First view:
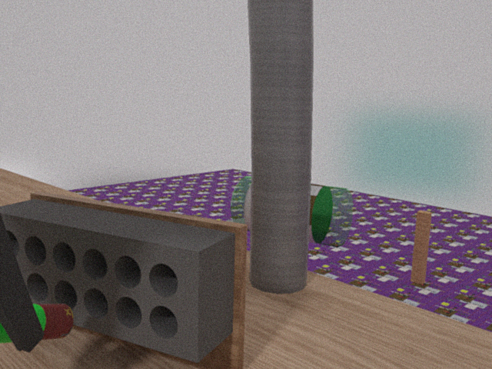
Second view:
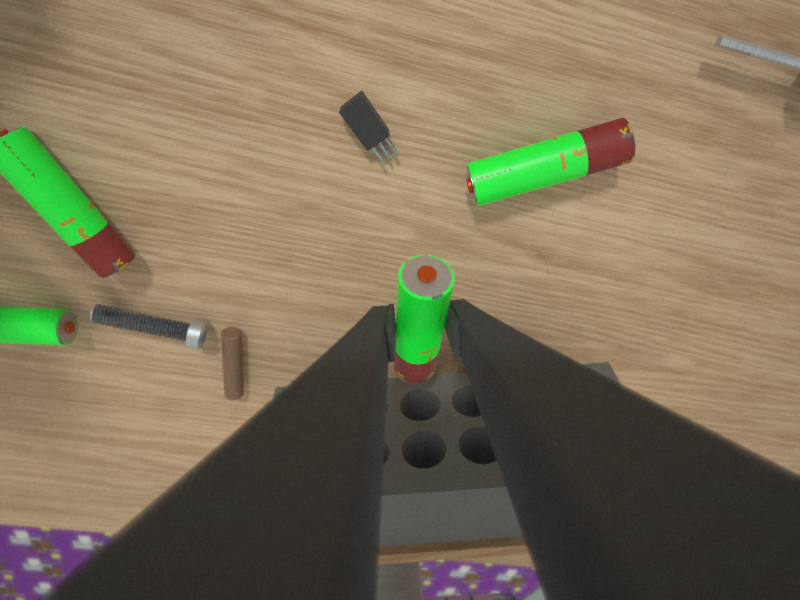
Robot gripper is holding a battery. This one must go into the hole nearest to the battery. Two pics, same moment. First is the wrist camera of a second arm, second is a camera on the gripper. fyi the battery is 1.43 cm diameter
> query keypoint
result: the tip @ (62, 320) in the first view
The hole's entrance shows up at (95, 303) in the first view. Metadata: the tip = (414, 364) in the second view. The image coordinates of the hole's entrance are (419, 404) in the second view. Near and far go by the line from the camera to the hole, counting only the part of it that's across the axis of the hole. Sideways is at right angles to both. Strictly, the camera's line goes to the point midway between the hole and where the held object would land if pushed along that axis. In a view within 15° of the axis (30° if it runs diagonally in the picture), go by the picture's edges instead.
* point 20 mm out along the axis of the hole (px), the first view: (62, 320)
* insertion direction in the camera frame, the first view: [0.45, -0.16, 0.88]
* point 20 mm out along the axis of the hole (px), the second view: (417, 365)
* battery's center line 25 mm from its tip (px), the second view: (419, 326)
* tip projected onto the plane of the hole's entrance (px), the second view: (417, 405)

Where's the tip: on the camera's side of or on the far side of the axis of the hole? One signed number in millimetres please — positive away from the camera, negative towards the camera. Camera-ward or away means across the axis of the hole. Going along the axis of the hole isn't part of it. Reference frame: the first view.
-1.0
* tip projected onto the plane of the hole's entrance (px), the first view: (97, 303)

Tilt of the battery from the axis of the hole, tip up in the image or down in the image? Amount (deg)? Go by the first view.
19° down

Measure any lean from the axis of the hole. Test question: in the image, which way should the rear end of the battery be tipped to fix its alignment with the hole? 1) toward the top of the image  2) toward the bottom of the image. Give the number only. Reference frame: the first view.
2
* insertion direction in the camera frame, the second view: [0.07, 0.80, 0.60]
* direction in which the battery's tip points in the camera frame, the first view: [0.50, 0.19, 0.85]
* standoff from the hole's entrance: 21.1 mm
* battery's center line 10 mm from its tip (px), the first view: (42, 321)

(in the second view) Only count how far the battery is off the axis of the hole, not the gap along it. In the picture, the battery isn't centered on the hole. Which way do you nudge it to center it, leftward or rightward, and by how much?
Rightward, 0.9 mm

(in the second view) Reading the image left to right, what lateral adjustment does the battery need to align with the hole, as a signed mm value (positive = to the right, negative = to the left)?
+0.9 mm

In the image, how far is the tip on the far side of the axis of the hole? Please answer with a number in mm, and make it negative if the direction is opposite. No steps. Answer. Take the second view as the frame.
-0.5
